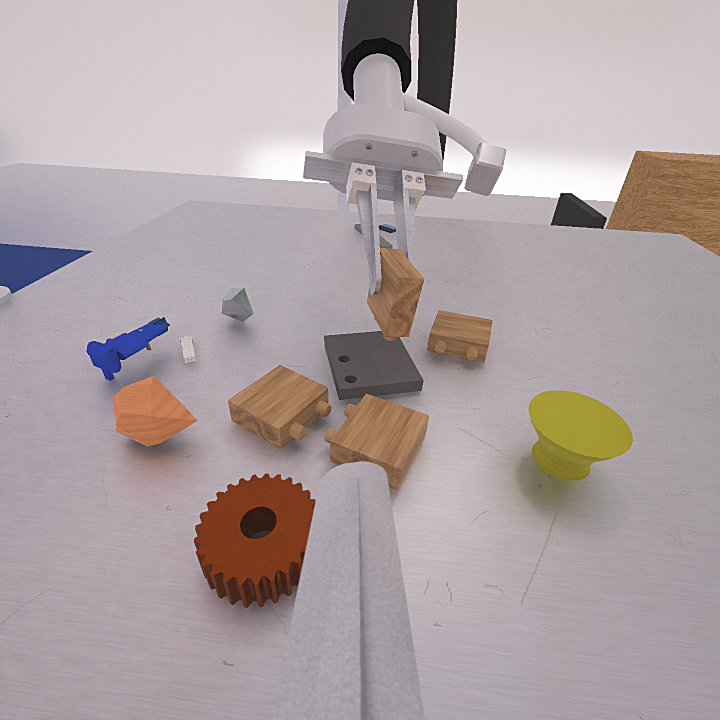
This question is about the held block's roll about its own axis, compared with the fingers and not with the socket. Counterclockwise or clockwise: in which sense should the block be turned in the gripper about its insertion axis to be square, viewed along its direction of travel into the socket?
Clockwise
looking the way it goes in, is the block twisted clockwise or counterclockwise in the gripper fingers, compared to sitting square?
counterclockwise
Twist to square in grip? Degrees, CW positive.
+5.5°
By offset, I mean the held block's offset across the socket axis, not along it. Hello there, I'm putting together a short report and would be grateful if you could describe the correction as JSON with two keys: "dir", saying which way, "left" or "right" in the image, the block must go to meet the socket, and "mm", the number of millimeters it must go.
{"dir": "left", "mm": 25.3}
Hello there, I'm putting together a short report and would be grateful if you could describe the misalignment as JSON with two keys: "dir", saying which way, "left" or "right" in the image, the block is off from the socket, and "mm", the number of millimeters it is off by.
{"dir": "right", "mm": 25.3}
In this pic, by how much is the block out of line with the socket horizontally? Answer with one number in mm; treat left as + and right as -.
-25.3 mm
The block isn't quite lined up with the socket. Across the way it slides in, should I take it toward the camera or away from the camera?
toward
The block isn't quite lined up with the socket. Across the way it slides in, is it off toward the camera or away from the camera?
away
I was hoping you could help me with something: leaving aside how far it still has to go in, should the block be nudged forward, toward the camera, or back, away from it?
forward
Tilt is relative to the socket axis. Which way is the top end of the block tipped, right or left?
It's tipped right.
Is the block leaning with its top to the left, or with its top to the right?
Top to the right
